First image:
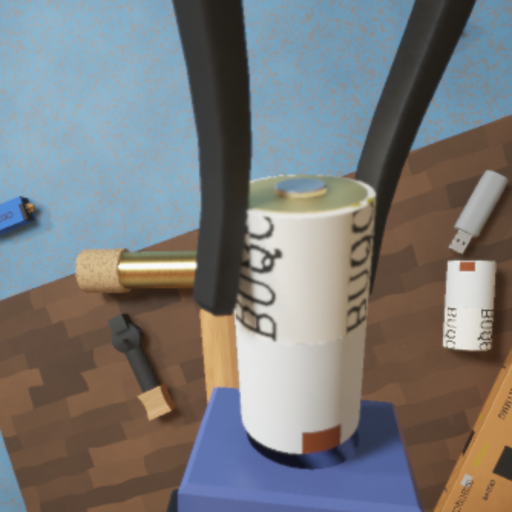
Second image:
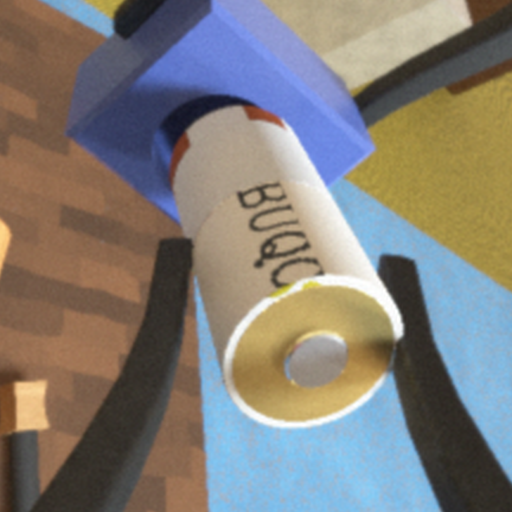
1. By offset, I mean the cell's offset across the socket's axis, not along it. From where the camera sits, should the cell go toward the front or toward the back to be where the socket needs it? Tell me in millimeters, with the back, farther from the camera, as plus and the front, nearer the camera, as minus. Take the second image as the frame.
+1.0 mm
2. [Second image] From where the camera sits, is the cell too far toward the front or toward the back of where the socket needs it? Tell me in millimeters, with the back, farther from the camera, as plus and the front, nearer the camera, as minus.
-1.0 mm
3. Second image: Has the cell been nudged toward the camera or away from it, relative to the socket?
Toward it
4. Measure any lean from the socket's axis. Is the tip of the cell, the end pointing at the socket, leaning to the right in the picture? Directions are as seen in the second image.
No
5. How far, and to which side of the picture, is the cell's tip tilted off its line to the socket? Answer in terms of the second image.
8° to the left
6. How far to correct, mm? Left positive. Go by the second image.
3.2 mm
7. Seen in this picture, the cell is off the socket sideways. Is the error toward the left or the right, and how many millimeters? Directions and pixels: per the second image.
Toward the right, 3.2 mm
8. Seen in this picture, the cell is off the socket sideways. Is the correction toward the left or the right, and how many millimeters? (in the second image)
Toward the left, 3.2 mm
